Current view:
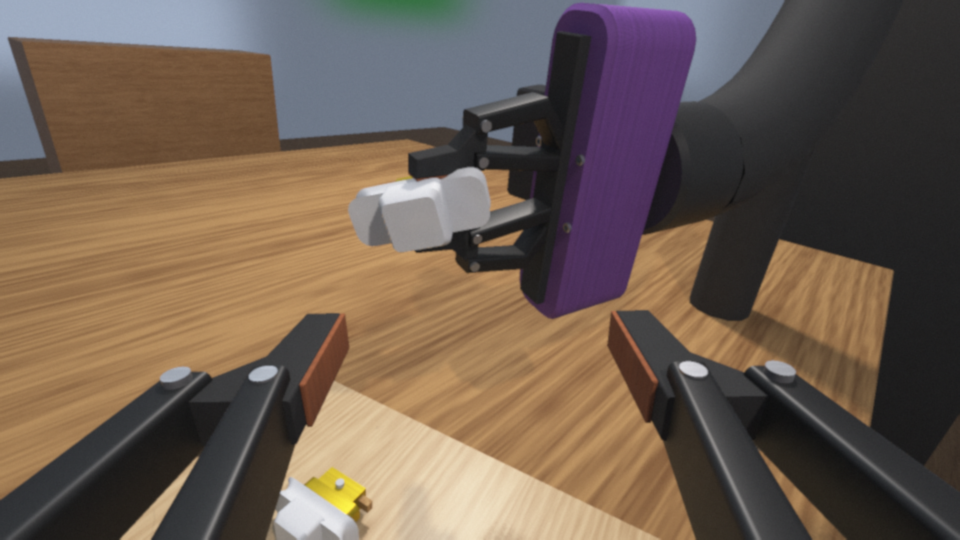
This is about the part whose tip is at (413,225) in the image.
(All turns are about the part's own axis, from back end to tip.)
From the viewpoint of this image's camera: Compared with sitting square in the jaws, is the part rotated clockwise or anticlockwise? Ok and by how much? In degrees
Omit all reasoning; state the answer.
16.6 degrees anticlockwise

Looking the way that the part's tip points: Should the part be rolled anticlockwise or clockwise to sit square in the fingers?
Anticlockwise

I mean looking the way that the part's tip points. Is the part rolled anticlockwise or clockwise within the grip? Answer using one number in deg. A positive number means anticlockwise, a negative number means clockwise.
-16.6
